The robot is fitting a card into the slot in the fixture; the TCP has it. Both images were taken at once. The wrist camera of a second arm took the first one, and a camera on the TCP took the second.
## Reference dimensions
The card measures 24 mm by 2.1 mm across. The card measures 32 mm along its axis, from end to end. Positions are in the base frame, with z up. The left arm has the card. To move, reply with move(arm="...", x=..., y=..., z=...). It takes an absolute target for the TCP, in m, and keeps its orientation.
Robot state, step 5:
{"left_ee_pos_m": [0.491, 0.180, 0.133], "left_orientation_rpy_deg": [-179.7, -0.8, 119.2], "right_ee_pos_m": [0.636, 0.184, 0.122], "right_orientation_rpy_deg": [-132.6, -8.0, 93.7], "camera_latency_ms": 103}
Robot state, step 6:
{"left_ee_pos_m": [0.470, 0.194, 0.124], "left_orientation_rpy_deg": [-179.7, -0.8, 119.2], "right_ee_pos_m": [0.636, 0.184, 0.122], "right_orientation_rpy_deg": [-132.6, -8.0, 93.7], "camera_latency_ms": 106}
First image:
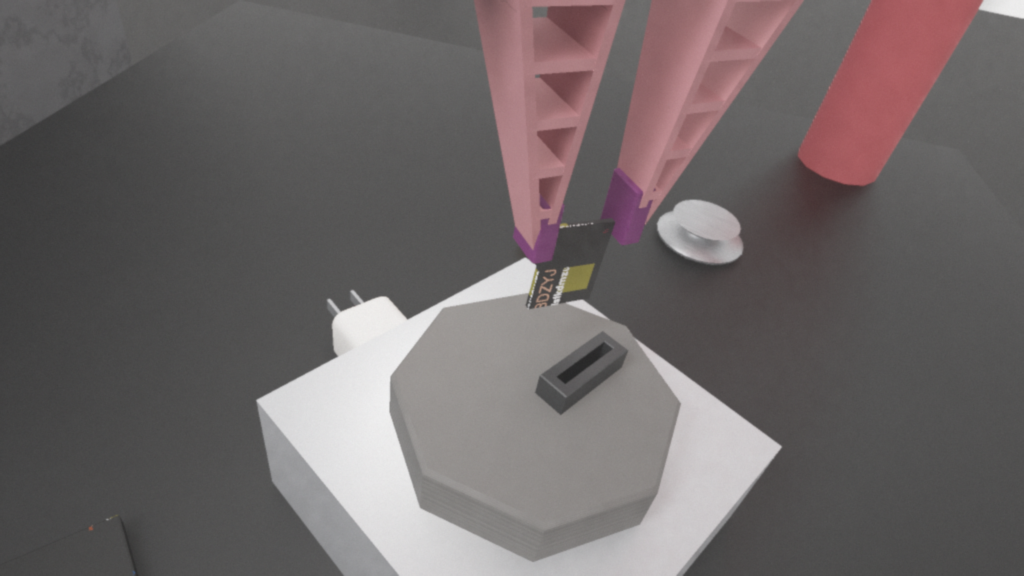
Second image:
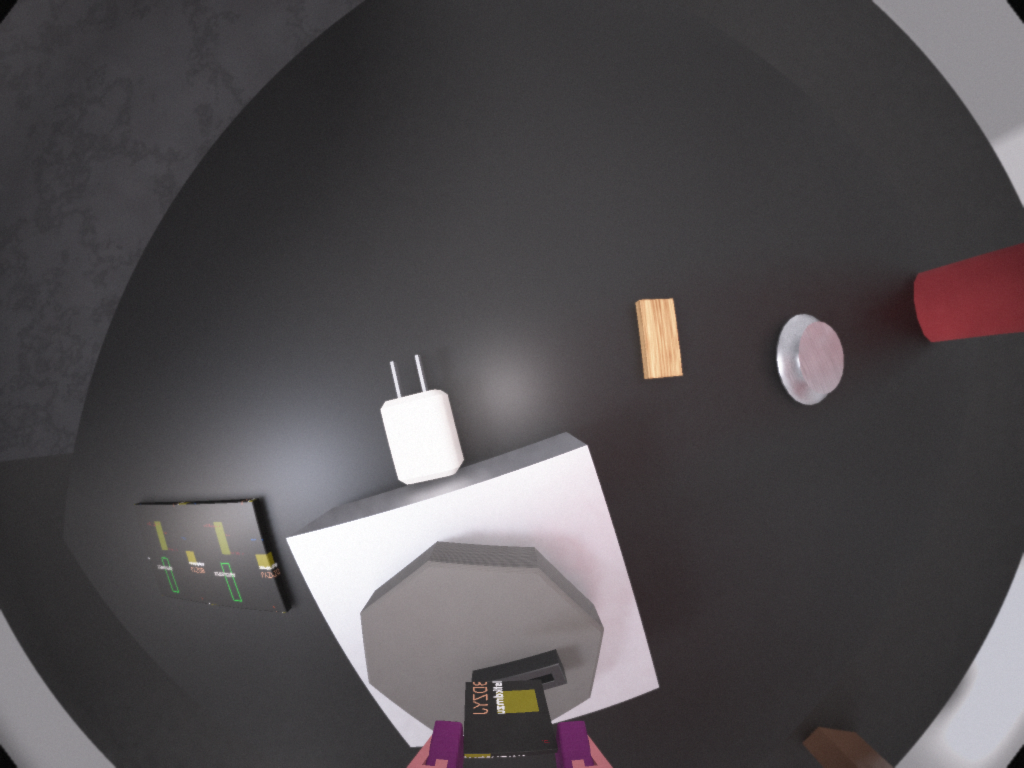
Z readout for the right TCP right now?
0.122
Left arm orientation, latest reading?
[-179.7, -0.8, 119.2]
